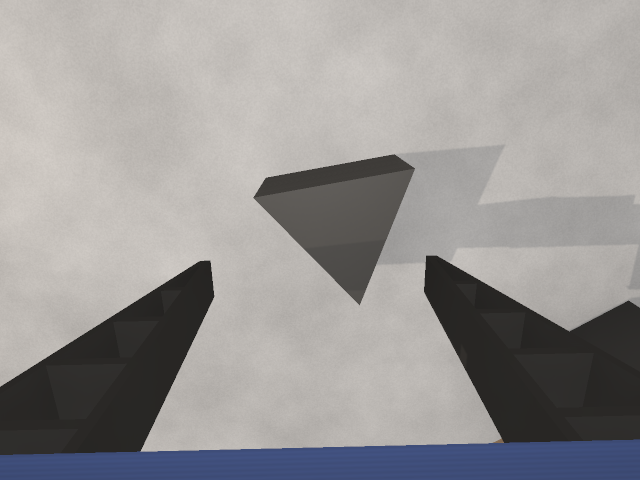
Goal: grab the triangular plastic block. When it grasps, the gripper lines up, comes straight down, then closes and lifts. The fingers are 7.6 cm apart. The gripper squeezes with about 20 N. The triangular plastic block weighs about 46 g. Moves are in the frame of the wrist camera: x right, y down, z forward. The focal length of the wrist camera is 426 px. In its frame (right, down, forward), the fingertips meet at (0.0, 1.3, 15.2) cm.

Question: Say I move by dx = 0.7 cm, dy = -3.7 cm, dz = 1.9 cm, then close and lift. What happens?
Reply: It's held firmly, and lifts cleanly.

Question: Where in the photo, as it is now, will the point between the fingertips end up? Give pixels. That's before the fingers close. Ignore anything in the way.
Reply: (336, 180)

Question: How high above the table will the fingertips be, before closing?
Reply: 1.1 cm
